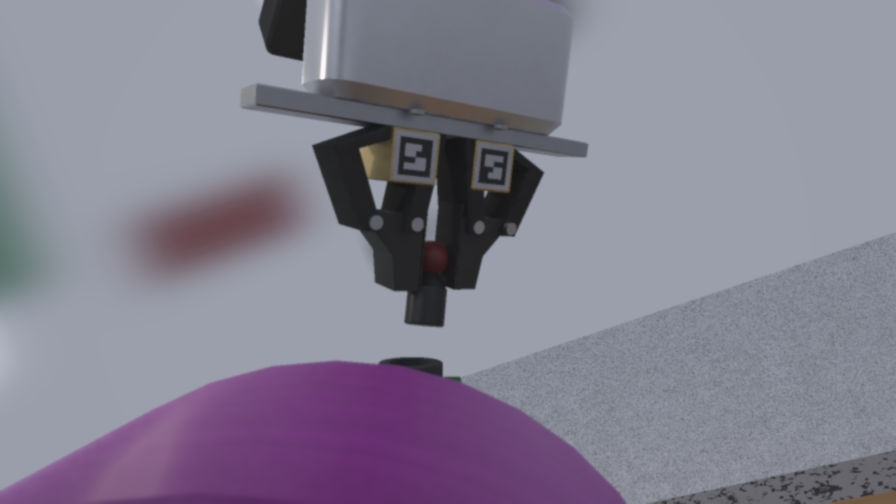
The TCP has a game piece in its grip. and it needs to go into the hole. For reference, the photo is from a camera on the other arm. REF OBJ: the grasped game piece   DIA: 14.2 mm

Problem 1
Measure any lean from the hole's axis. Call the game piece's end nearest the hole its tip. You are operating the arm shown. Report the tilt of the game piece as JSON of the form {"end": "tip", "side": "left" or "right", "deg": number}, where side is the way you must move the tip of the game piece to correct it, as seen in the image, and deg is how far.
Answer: {"end": "tip", "side": "right", "deg": 5}
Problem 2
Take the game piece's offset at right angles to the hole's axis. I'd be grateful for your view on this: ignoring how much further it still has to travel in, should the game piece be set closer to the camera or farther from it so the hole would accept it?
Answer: closer
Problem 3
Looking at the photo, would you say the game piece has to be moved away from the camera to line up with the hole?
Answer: No
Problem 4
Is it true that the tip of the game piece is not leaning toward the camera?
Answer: No
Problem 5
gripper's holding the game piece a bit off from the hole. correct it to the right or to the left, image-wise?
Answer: to the left
